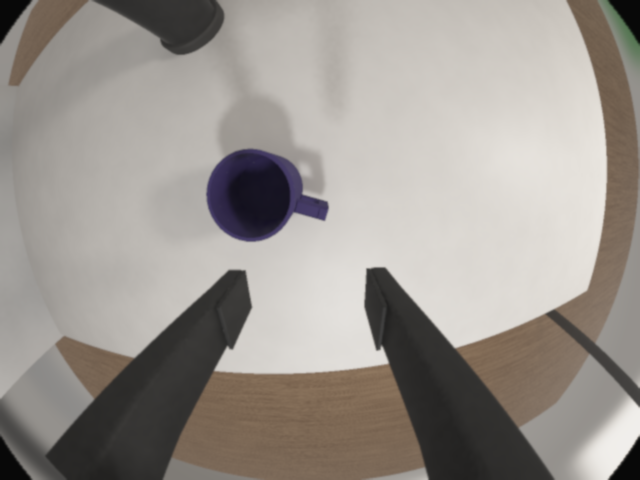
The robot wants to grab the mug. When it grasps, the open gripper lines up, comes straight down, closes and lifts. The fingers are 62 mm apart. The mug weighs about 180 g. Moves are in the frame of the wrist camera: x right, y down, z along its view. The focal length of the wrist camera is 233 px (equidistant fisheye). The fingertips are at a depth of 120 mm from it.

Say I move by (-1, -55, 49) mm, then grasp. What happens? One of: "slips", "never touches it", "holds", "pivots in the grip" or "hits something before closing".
never touches it

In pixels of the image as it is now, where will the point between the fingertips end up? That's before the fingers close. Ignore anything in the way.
(308, 199)
